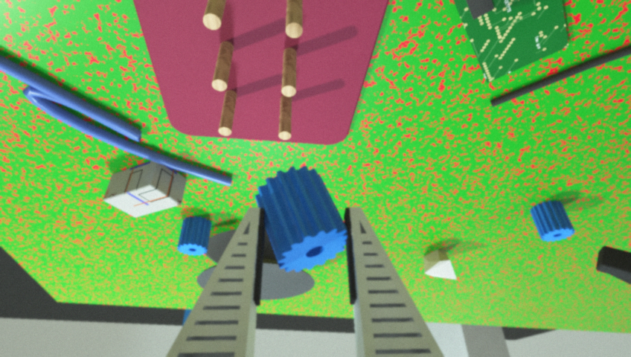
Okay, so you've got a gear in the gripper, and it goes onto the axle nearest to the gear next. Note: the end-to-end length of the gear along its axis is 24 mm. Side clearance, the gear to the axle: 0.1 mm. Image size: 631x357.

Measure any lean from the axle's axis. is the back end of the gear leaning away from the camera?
no

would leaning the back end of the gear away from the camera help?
yes

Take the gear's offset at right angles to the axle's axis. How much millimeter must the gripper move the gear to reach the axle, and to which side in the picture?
1 mm to the left

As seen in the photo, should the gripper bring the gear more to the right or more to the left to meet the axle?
It should bring it more to the left.

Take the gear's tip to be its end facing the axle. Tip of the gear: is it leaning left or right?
Left.
